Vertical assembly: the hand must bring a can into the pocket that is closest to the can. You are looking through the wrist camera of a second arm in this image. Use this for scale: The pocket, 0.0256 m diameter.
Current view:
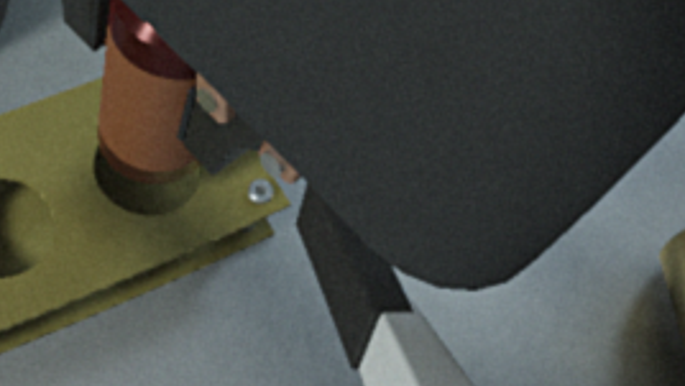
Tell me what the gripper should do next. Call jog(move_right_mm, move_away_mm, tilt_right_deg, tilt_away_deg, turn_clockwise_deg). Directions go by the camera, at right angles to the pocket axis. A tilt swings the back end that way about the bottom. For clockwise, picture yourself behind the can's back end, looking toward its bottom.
jog(0.3, 0.3, 0, 0, 0)
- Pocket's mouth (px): (147, 166)
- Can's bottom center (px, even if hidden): (152, 139)
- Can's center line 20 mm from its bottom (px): (162, 88)
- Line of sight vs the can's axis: 32.0°
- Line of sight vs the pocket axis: 30.2°
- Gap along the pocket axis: 12 mm
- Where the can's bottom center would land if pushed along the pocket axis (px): (146, 167)
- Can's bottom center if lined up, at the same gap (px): (153, 138)
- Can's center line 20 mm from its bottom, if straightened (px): (163, 88)
